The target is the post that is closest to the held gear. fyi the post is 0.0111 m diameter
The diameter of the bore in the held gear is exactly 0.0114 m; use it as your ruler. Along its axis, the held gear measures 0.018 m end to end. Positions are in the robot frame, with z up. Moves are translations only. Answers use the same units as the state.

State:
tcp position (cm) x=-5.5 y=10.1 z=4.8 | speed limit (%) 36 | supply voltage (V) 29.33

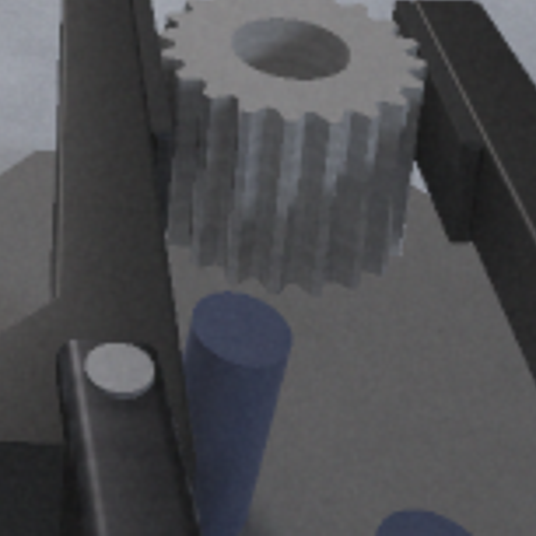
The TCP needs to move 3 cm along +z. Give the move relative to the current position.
x=0.0 y=0.0 z=3.0
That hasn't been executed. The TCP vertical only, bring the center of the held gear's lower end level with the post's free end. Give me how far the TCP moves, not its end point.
x=0.0 y=0.0 z=-2.2
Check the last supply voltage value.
29.33 V
